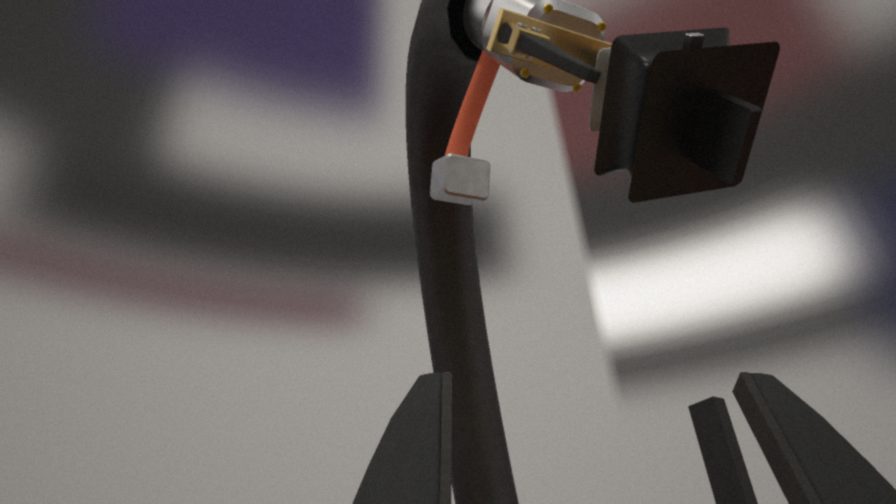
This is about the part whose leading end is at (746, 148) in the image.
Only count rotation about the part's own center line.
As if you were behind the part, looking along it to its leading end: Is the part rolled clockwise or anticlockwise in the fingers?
Clockwise

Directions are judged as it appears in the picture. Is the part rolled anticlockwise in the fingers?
Yes

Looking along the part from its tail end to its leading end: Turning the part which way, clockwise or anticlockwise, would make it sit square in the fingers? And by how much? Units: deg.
Anticlockwise, 18°
